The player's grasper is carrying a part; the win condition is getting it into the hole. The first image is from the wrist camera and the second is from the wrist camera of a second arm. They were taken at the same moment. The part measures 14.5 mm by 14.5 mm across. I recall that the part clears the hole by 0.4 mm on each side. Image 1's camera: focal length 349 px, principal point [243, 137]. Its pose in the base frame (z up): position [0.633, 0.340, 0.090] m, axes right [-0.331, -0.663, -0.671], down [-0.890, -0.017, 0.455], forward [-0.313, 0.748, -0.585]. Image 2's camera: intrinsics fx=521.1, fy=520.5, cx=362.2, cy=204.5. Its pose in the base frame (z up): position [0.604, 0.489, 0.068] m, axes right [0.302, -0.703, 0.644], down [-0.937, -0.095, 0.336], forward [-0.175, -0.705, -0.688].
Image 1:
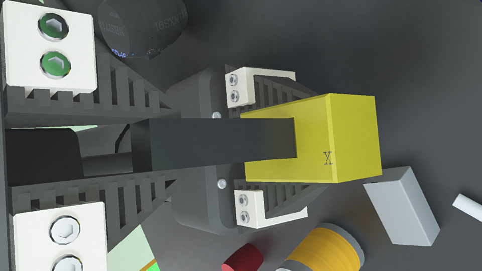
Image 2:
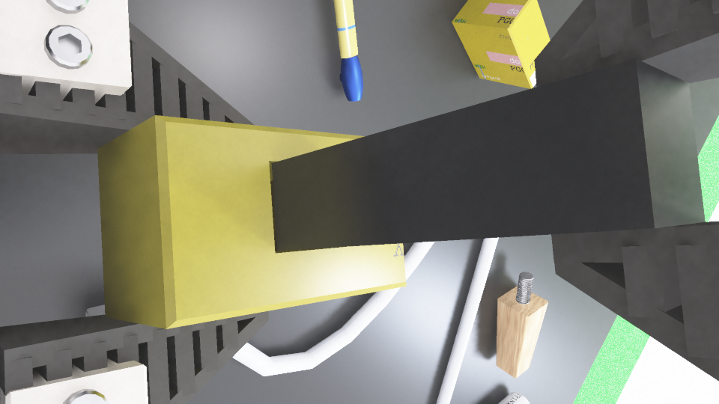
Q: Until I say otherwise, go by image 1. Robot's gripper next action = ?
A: It's lined up and straight, so slide it straight in.
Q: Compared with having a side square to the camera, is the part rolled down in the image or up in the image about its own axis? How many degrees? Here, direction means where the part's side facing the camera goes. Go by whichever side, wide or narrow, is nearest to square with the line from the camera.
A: Up, 3°
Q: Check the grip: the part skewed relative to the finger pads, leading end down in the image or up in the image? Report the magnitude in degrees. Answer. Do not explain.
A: 0°
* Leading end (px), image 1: [281, 139]
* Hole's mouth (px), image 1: [281, 139]
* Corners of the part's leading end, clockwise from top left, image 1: [267, 122], [293, 118], [296, 156], [270, 158]
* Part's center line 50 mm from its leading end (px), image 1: [162, 145]
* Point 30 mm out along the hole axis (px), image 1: [217, 142]
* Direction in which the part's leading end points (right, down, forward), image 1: [0.78, -0.03, 0.62]
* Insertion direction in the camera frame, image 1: [0.78, -0.03, 0.62]
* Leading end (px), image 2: [310, 206]
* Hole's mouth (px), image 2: [309, 206]
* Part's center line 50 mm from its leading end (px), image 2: [600, 159]
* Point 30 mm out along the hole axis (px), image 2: [445, 184]
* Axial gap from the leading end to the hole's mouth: 0.2 mm
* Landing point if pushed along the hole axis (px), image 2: [309, 206]
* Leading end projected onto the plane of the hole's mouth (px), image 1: [281, 139]
